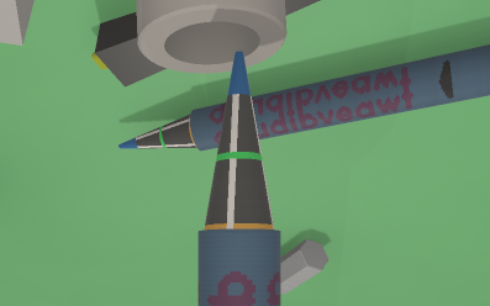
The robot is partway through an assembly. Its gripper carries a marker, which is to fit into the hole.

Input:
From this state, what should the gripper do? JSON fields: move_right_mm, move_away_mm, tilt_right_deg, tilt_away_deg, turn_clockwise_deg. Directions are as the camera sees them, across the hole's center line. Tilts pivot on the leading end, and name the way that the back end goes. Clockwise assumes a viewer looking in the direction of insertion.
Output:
{"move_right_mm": -3.8, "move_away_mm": -2.7, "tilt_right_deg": 3, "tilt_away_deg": -5, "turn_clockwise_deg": 0}
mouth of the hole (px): (212, 44)
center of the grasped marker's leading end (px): (239, 52)
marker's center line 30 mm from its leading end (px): (239, 257)
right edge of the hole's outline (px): (260, 41)
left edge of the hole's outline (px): (164, 48)
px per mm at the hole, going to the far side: 3.1
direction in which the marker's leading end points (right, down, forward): [0.00, -1.00, 0.00]
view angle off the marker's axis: 71 degrees

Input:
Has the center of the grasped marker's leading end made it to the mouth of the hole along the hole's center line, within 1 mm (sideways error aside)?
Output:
yes
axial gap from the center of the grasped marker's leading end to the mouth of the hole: 0.3 mm
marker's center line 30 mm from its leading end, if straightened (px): (249, 255)
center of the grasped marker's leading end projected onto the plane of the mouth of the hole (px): (239, 50)
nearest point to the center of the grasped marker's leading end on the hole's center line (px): (212, 46)
